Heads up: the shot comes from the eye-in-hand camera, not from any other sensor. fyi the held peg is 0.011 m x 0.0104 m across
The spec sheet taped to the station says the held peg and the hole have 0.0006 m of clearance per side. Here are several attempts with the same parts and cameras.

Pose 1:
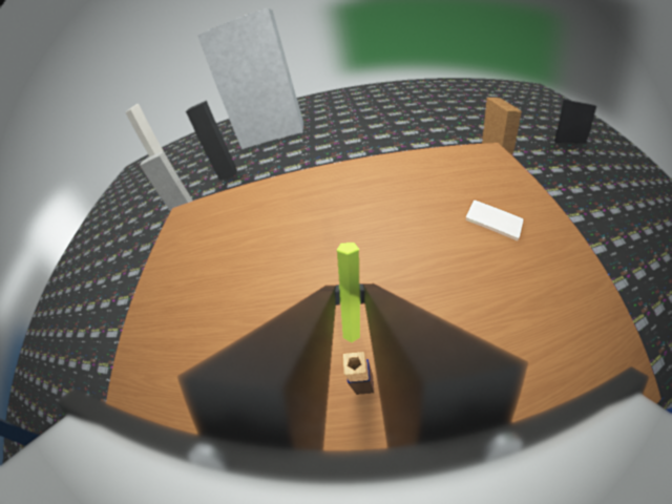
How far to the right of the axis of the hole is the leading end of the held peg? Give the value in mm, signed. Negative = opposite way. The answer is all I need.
6
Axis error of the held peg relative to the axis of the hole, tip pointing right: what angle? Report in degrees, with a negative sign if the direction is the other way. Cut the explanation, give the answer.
-12
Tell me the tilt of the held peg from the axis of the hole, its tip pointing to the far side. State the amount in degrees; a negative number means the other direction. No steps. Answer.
-15
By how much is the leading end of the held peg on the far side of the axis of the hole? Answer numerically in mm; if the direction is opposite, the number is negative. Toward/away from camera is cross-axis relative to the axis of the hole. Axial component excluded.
3
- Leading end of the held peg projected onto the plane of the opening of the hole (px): (359, 356)
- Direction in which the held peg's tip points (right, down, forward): [0.05, 0.85, 0.53]
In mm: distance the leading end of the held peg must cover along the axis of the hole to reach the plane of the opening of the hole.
Unclear from this far: about 41 to 63 mm. A closer look would settle it.

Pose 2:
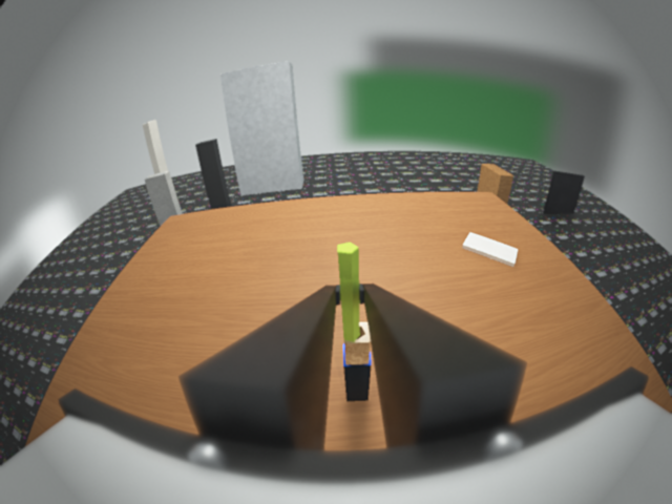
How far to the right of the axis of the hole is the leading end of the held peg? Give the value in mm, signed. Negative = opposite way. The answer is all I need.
-4
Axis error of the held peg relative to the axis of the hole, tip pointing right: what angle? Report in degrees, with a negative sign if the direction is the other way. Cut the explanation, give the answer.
0
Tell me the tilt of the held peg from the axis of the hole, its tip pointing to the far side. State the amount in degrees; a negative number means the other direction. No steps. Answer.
-3
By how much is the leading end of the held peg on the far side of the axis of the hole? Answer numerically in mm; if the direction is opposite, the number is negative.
-6
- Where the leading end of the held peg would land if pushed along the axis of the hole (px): (351, 339)
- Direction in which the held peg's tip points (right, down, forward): [0.05, 0.85, 0.53]
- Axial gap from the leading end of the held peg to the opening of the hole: 4 mm

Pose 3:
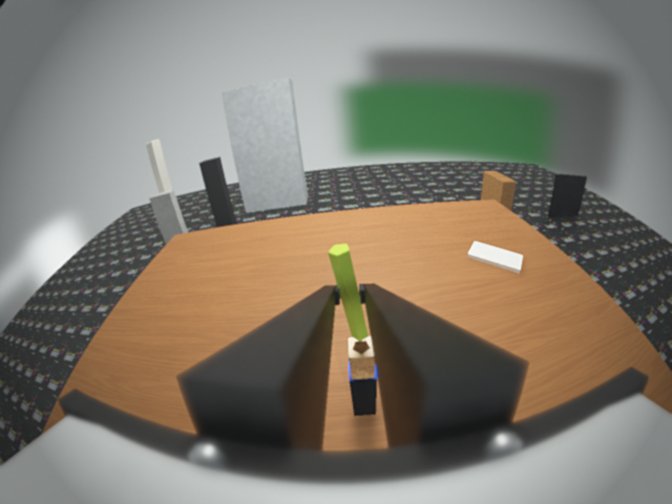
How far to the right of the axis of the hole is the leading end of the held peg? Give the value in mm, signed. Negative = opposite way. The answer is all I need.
0
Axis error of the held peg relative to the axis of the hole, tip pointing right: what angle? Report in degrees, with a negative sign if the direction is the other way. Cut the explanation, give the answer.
7
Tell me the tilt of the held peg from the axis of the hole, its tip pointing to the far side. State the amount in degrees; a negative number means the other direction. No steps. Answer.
1
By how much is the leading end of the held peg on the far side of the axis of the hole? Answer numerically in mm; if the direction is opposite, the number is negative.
2
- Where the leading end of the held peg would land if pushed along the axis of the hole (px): (361, 344)
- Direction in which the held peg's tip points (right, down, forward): [0.21, 0.83, 0.52]
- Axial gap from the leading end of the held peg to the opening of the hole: 10 mm

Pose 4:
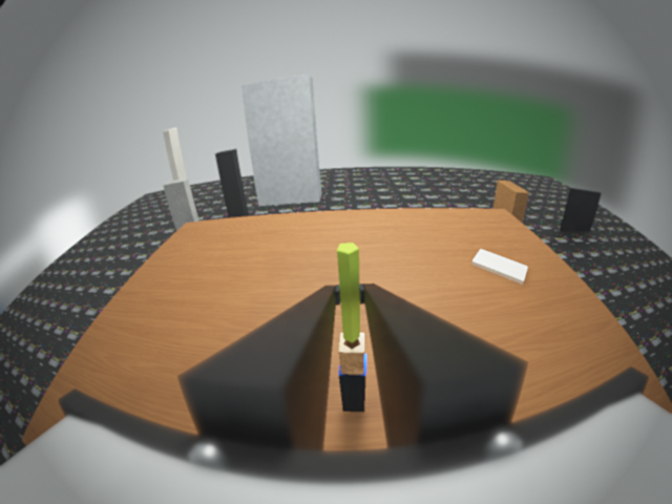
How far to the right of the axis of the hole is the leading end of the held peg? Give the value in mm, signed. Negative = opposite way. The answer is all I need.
0
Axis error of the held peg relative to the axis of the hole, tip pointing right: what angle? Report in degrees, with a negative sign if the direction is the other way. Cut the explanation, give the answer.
0
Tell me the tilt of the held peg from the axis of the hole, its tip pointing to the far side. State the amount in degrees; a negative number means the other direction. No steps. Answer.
0
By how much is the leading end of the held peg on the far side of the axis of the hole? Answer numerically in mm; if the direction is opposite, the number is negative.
-3
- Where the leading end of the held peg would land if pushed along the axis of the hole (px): (351, 345)
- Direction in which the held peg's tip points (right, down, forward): [0.05, 0.85, 0.53]
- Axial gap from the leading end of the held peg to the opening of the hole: 10 mm

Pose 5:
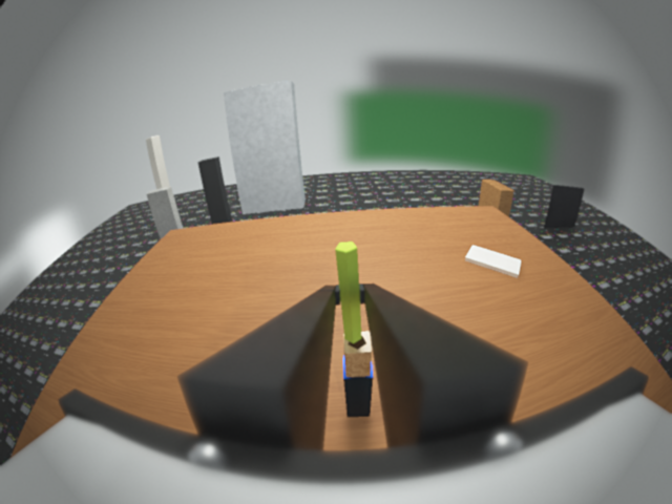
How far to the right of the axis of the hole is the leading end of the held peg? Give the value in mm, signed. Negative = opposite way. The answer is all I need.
-3
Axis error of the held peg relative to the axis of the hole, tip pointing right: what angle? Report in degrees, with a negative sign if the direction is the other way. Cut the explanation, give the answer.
2
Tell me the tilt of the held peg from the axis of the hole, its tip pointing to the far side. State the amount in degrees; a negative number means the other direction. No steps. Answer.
0
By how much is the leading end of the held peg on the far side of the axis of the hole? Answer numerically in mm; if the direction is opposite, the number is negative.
4
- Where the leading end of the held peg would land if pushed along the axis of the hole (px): (353, 337)
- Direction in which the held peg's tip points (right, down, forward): [0.08, 0.86, 0.50]
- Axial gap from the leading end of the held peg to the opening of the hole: 0 mm

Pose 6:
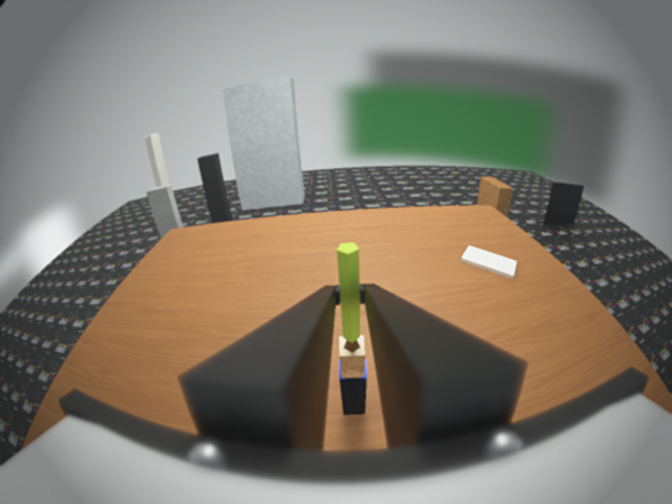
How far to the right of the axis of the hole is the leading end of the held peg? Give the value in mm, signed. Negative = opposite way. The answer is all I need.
0
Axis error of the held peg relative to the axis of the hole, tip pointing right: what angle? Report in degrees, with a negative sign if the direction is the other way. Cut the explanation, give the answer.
0
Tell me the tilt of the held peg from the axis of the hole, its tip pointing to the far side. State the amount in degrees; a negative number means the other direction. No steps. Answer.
0
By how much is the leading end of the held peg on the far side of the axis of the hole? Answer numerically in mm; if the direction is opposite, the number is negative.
0
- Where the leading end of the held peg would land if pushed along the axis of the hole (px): (351, 345)
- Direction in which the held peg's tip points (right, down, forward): [0.05, 0.85, 0.53]
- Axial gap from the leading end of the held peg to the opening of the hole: 10 mm

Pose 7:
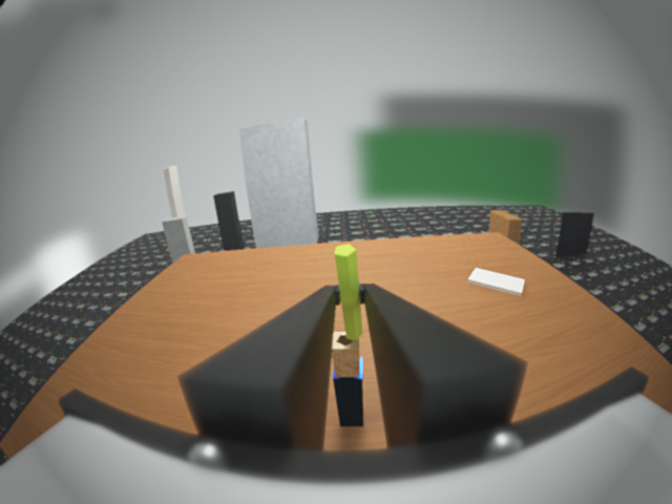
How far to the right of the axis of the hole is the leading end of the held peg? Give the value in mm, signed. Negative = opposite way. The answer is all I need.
6
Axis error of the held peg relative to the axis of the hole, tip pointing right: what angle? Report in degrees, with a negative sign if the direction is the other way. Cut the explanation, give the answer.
2
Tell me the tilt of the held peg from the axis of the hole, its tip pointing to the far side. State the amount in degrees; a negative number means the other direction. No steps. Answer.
12
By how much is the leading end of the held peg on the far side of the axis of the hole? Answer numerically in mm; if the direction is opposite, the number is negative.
2
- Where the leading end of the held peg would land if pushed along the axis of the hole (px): (354, 337)
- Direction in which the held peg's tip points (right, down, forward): [0.10, 0.82, 0.56]
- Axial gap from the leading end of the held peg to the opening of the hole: 3 mm

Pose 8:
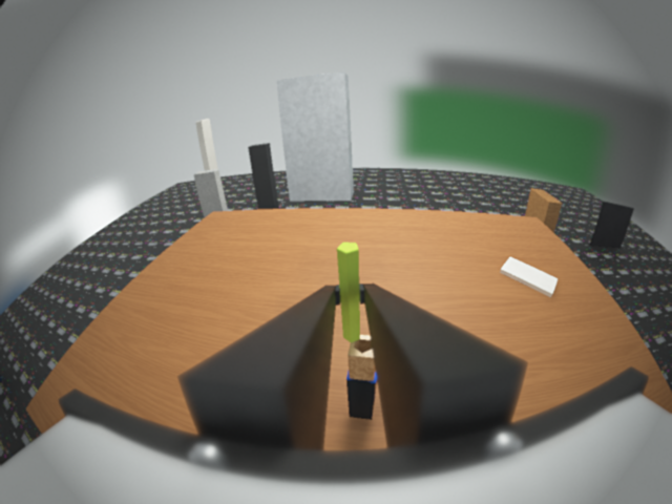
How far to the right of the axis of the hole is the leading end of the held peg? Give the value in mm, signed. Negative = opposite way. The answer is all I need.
-7
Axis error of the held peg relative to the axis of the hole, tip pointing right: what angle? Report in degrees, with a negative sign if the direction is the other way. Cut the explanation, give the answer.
0
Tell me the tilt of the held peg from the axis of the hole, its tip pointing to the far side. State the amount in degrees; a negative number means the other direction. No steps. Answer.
0
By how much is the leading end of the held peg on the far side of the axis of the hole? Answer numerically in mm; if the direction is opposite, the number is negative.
7
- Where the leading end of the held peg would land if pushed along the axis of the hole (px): (352, 337)
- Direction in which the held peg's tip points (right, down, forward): [0.06, 0.85, 0.52]
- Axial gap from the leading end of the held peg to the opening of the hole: 0 mm
